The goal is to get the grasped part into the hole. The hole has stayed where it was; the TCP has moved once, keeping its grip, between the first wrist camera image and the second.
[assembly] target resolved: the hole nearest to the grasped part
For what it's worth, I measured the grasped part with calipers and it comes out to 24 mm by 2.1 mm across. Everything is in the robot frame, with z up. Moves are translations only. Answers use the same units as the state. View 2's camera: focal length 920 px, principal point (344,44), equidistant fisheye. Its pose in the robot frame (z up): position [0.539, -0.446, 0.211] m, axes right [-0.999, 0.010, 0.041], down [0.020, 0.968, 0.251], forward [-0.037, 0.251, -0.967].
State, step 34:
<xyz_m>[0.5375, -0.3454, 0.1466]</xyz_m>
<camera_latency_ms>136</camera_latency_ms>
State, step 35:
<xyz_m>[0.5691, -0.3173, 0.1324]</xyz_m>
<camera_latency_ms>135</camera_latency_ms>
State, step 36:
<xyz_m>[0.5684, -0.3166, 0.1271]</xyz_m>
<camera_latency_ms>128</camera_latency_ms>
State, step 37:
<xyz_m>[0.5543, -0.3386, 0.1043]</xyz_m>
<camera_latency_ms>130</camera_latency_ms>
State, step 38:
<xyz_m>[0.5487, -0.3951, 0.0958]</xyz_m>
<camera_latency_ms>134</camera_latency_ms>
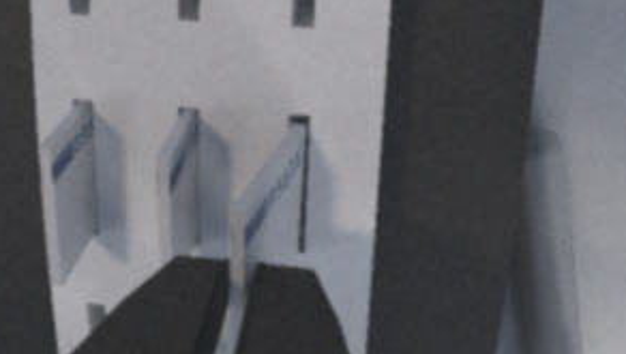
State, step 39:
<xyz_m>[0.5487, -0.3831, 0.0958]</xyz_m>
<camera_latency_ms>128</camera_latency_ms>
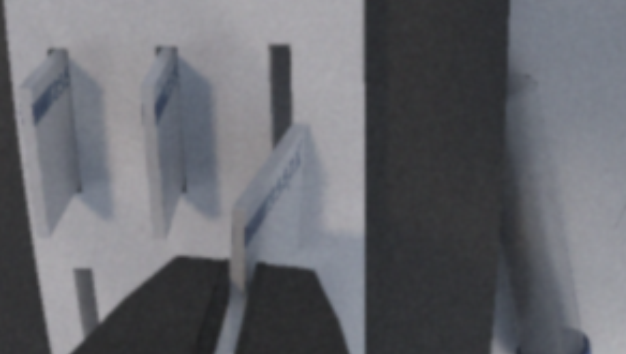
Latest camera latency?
128 ms
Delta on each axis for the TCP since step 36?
[-0.0197, -0.0665, -0.0313]
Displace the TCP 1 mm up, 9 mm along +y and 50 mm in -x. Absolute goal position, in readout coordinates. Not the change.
[0.4987, -0.3741, 0.0968]
